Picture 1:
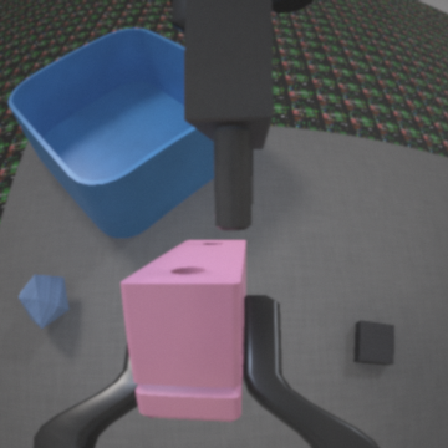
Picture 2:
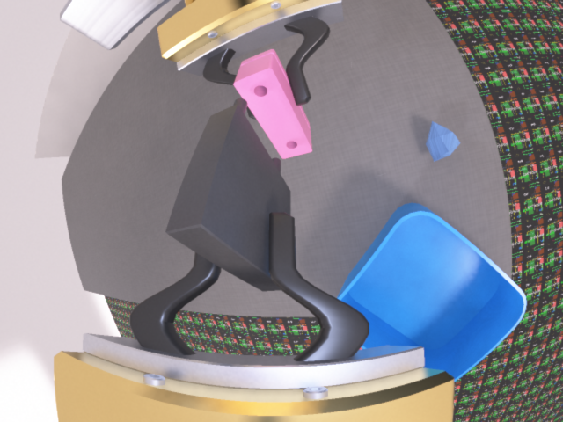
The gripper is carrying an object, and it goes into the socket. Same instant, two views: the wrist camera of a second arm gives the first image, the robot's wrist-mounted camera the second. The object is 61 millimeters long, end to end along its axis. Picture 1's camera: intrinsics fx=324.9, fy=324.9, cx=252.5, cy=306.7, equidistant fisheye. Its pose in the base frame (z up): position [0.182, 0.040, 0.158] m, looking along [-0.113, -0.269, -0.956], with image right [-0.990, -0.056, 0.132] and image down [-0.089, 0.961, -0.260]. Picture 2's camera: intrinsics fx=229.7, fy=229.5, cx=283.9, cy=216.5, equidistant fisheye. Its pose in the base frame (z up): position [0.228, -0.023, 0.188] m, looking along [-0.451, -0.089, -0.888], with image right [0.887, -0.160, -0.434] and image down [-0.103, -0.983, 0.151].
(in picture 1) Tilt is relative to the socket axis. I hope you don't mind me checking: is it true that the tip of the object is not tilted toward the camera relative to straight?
Yes

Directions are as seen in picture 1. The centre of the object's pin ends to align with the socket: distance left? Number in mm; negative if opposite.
7.4

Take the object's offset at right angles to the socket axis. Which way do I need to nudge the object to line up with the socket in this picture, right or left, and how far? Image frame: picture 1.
Left, 7.4 mm

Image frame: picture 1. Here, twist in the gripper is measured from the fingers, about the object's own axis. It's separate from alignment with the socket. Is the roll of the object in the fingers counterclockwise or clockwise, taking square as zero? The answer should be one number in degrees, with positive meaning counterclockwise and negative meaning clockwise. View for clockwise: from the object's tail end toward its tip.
23.0

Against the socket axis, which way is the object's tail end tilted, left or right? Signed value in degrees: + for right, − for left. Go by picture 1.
-1.5

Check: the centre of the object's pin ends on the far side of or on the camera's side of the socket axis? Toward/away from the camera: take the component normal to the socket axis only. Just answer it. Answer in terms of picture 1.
Camera's side

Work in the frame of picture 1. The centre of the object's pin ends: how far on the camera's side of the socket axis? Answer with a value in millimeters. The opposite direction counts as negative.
2.4
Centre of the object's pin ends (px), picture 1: (239, 214)
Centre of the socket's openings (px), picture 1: (203, 253)
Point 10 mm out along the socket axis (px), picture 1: (203, 206)
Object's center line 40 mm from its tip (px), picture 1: (238, 27)
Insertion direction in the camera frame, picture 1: [-0.01, 0.95, 0.31]
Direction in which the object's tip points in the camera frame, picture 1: [0.01, 0.92, 0.40]
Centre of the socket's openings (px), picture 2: (277, 120)
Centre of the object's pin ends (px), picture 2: (260, 134)
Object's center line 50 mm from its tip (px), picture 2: (244, 236)
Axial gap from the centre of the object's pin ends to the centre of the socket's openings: 8.4 mm
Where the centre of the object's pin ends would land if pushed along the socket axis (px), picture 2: (261, 122)
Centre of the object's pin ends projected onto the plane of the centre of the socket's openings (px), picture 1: (239, 254)
